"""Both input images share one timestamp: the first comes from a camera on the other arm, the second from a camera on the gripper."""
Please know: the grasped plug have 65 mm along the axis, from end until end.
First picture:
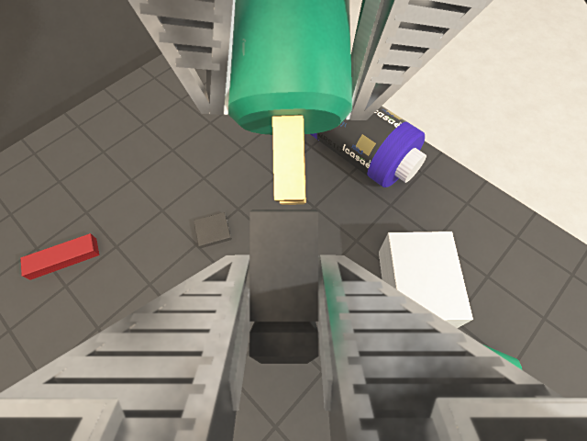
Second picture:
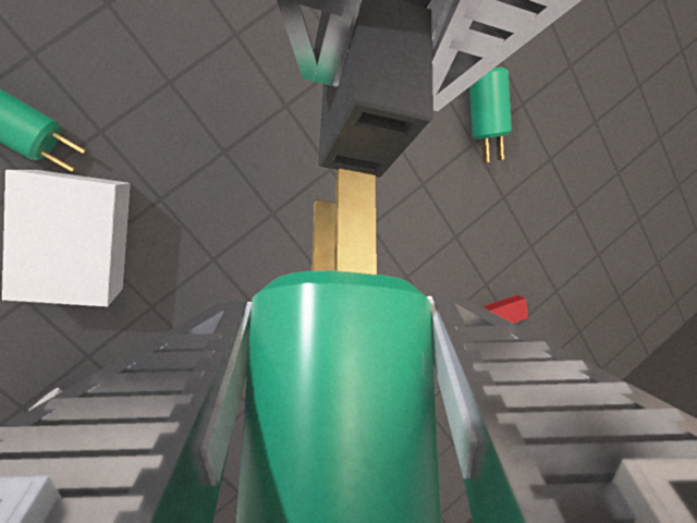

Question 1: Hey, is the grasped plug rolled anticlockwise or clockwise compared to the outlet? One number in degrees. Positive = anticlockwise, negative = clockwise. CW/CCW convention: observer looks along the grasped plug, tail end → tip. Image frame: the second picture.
-3

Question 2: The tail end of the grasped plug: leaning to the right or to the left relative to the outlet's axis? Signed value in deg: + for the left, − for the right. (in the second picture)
-2

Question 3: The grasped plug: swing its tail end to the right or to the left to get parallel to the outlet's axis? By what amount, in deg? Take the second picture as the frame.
2 degrees left

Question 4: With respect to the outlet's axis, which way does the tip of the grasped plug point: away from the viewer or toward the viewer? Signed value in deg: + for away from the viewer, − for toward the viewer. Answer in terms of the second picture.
1

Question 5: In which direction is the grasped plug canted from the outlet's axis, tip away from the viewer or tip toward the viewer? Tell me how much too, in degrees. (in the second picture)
1 degree away

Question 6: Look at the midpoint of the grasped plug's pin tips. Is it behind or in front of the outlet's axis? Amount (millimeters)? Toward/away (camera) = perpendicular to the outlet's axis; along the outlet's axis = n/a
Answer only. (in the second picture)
9.6 mm behind

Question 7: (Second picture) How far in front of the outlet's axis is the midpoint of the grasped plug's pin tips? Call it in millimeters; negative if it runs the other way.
-9.6

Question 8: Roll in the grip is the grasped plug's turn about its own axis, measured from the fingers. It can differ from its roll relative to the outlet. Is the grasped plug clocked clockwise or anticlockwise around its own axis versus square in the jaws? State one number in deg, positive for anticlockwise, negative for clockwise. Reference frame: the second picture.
-21
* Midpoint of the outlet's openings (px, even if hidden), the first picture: (285, 212)
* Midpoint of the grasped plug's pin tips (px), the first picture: (291, 203)
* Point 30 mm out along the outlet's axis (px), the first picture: (285, 65)
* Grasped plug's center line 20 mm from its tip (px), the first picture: (289, 115)
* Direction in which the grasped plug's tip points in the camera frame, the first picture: [0.02, 1.00, -0.01]
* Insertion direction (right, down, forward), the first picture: [0.00, 1.00, -0.04]
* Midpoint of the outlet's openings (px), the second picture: (369, 146)
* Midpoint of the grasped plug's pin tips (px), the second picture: (342, 188)
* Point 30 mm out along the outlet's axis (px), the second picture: (364, 339)
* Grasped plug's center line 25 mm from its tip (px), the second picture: (340, 330)
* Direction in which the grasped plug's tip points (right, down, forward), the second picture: [0.01, -0.96, 0.29]
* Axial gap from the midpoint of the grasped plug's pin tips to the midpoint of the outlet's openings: 2.9 mm
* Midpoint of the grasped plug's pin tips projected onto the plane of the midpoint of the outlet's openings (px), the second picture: (342, 173)
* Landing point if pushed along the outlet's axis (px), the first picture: (291, 215)

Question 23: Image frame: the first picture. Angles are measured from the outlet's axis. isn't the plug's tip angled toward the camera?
no

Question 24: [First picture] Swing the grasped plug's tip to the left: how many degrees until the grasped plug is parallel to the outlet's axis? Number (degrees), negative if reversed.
1
